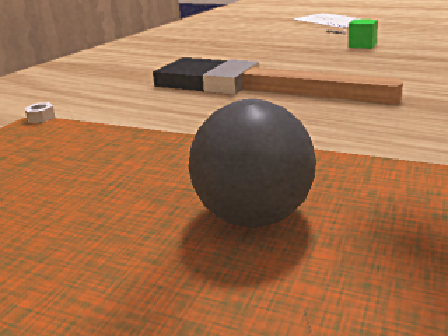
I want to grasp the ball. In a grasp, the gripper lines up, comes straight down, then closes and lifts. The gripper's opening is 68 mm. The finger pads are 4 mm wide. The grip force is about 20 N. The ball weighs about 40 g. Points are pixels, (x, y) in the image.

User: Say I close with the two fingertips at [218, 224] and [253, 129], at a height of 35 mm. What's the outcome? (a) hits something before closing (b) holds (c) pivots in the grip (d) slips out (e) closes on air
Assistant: a
